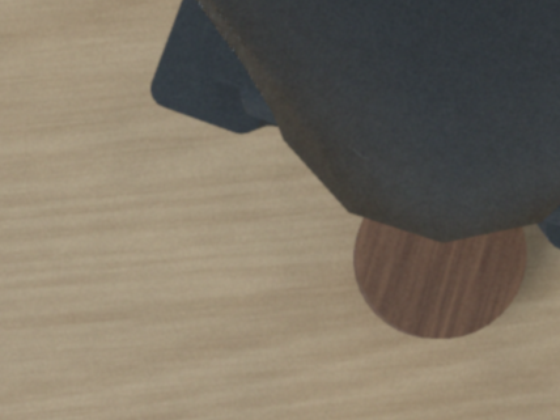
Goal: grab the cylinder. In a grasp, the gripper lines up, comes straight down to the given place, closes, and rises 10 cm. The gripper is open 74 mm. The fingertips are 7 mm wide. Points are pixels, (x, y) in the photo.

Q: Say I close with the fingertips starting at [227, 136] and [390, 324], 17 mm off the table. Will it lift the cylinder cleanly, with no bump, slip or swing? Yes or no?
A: No
